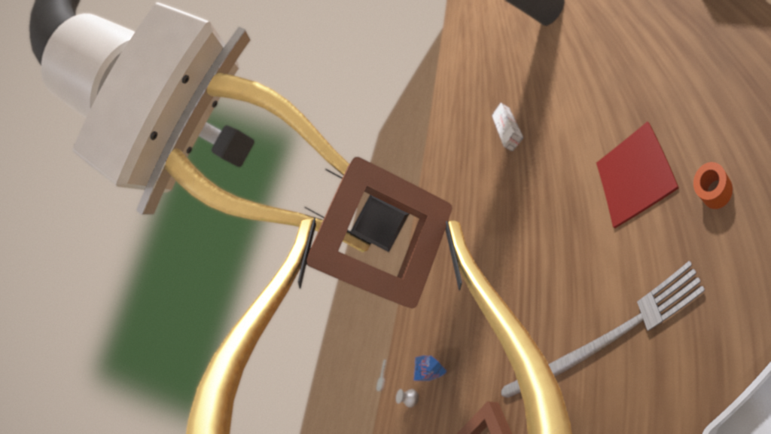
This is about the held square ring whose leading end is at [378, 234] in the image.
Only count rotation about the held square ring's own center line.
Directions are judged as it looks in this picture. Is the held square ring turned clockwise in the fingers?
yes
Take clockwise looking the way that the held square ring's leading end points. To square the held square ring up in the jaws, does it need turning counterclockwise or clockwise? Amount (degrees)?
counterclockwise, 22°
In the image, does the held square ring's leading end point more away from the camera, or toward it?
away
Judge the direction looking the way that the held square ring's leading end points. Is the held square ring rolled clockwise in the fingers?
yes
